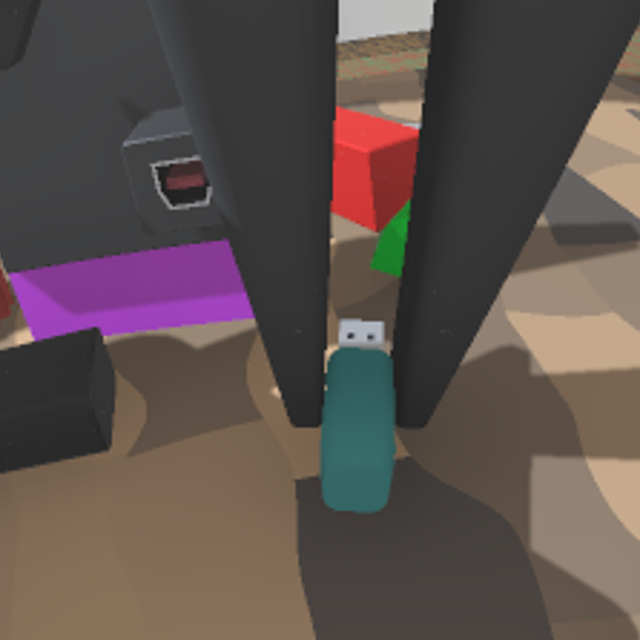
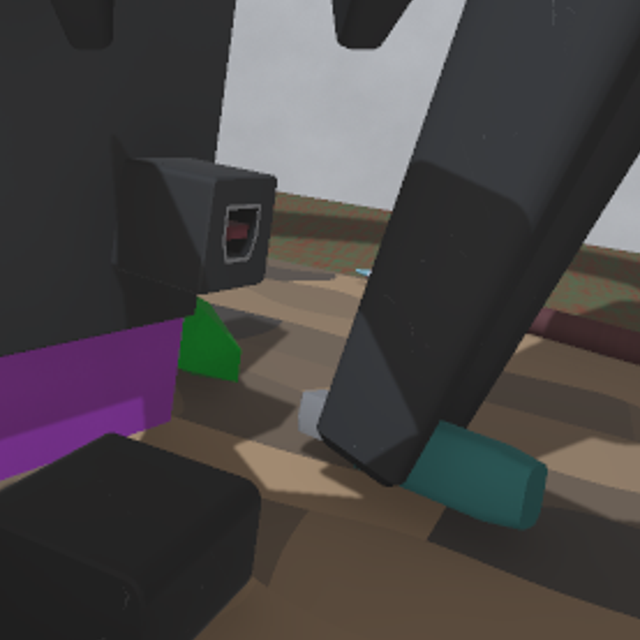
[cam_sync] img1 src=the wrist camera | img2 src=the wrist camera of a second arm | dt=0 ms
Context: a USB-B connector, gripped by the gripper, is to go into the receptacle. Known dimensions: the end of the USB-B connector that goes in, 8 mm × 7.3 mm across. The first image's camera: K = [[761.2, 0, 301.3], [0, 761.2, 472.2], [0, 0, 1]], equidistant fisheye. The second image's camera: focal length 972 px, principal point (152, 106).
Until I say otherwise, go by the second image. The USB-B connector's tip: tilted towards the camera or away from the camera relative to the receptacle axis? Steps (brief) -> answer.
If it were straight, the USB-B connector would be seen about 65° from end-on
It's seen about 62° from end-on
Its tail end leans 65 - 62 = 3° towards the camera, so its tip points away from the camera
Answer: Away
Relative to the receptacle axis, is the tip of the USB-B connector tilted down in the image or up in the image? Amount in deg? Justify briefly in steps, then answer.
Tip at (309, 409)
30 mm back along its center line: (465, 470)
If it were straight, that would be at (468, 468)
The difference has a component of 1.8 px down in the image
At about 6.31 px/mm, that's 1.8 / 6.31 = 0.3 mm
Its tail end leans asin(0.3 / 30) = 1° that way, so its tip points up in the image
Answer: 1° up
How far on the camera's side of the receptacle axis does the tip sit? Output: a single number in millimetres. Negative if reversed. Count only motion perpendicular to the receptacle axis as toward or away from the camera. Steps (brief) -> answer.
The second image: tip at (309, 409), receptacle at (240, 233)
The first image: tip at (360, 336), receptacle at (184, 183)
Let g be the gap along the axis, d the offset away from the second image's camera, and s the offset downward in the second image
s ≈ 24.9 mm
In the second image it looks 19.7 mm out along the axis: 0.85 g + 0.52 d - 0.05 s = 19.7
In the first image it looks 41.8 mm across the axis (right is positive): 0.95 d + 0.31 s = 41.8
Solving: g = 2.7 mm, d = 35.9 mm
Answer: -35.9
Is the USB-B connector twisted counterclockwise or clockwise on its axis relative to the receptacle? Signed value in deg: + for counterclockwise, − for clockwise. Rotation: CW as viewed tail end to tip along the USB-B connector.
-8
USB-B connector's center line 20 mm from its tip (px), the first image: (358, 401)
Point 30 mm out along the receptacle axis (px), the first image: (148, 262)
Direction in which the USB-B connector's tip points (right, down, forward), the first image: [0.08, -0.69, 0.72]
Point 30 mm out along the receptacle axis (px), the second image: (415, 277)
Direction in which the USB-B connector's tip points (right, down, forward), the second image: [-0.75, -0.13, 0.65]
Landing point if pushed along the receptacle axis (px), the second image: (298, 405)
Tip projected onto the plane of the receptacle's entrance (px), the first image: (360, 329)
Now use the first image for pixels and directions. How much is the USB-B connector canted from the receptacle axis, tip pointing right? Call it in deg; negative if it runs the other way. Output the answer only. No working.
2
